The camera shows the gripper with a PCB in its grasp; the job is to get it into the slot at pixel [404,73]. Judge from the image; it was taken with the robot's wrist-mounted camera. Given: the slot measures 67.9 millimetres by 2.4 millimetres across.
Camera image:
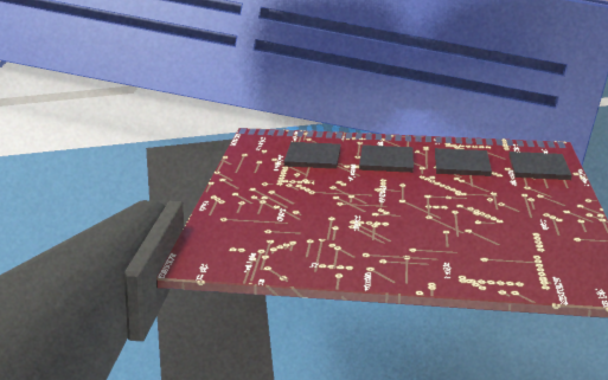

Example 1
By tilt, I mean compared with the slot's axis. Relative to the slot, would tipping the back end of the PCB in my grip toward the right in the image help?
Yes
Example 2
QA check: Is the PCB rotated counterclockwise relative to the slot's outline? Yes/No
Yes
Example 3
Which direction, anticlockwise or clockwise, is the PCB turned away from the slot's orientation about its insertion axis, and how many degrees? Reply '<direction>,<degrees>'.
anticlockwise,10
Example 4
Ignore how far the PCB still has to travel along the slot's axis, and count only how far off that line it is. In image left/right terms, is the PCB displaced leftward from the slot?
Yes
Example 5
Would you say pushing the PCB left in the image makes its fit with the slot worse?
Yes
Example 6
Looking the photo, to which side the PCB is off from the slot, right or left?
Left
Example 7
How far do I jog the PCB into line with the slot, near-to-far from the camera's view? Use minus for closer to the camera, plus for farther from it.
-8.1 mm
